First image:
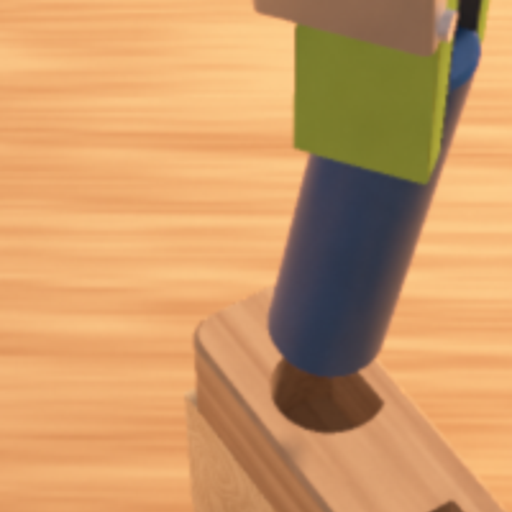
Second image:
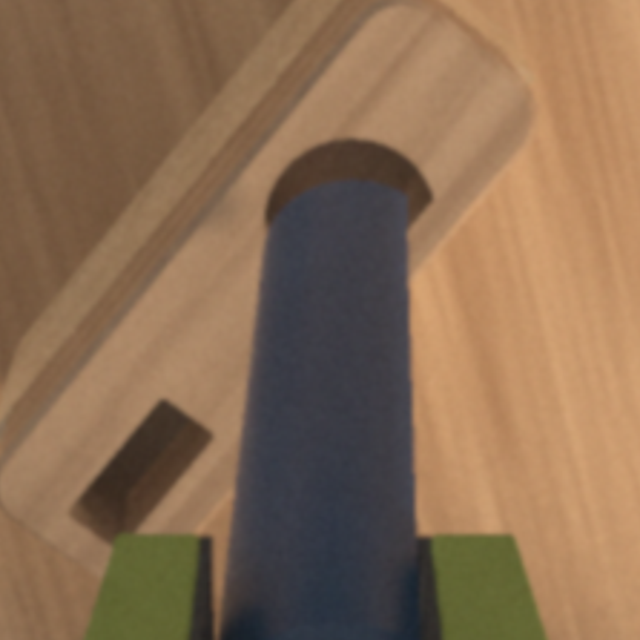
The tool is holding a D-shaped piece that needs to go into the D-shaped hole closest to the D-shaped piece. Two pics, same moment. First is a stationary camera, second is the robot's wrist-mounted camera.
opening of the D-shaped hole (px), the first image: (329,385)
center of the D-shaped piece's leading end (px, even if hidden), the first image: (325,328)
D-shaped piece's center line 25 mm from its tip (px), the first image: (347,256)
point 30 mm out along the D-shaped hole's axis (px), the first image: (330,287)
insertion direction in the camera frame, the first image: [-0.02, 0.71, 0.70]
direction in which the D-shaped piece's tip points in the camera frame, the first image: [-0.18, 0.61, 0.77]
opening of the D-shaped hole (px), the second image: (350,222)
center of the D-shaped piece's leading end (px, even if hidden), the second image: (353,257)
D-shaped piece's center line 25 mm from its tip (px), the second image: (350,359)
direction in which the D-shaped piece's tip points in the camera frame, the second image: [0.03, -0.44, 0.90]
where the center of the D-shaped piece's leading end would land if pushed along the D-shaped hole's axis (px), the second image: (345,218)
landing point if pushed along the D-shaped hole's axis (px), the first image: (325,387)

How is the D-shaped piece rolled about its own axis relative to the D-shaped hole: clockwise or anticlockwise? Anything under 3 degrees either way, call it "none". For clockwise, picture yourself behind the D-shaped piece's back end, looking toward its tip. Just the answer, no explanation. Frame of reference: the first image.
anticlockwise

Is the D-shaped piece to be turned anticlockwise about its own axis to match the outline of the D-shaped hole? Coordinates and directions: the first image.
no

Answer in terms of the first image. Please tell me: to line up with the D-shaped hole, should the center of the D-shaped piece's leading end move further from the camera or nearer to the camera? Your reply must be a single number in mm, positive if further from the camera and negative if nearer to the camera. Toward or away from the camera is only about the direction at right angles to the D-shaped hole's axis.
1

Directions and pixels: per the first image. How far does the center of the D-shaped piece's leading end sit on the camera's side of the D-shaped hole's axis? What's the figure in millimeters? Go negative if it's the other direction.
1

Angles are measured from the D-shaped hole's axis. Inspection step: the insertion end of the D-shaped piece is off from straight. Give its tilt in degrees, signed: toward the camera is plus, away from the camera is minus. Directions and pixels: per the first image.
-7.1°

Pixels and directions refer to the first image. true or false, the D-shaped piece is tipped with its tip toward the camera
false

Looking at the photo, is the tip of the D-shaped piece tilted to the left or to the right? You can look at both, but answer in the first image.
To the left.
